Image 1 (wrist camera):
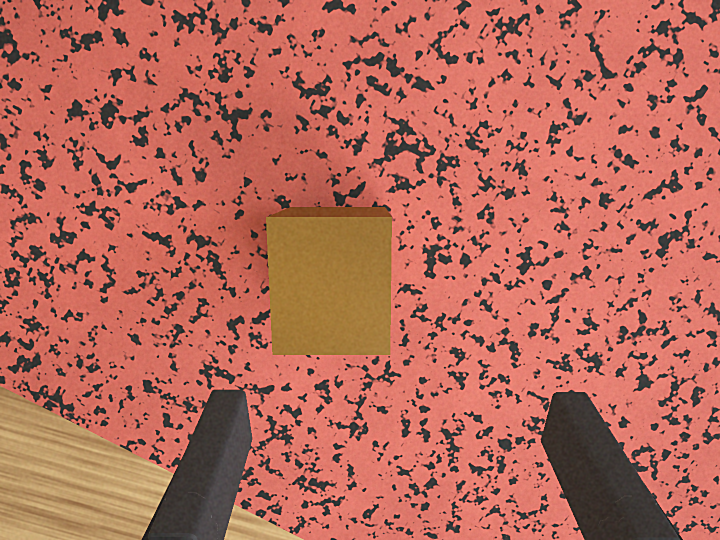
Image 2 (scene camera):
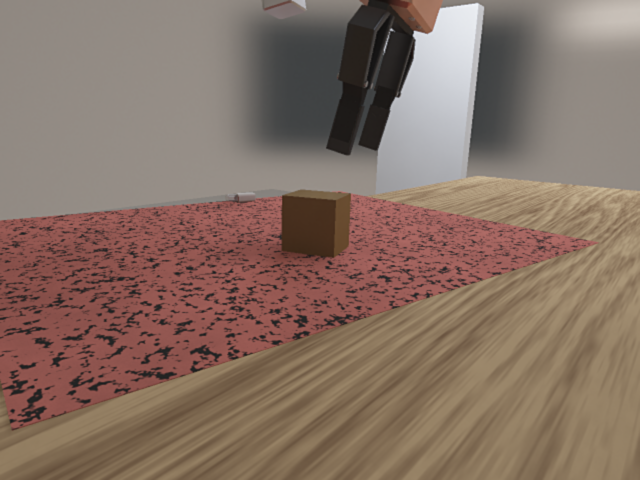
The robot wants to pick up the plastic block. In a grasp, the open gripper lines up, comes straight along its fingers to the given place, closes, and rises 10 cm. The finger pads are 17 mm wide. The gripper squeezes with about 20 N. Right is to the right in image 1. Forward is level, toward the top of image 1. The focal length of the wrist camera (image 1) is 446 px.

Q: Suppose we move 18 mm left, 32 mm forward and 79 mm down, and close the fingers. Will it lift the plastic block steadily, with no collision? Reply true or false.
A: true

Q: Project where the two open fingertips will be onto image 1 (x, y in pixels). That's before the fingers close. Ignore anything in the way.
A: (250, 257) and (441, 258)

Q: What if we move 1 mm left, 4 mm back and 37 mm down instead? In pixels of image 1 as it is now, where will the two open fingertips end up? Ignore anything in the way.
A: (272, 372) and (502, 374)

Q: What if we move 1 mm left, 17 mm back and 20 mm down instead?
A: (263, 431) and (514, 433)

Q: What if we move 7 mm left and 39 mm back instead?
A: (234, 532) and (513, 535)

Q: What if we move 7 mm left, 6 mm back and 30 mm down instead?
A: (252, 387) and (491, 389)
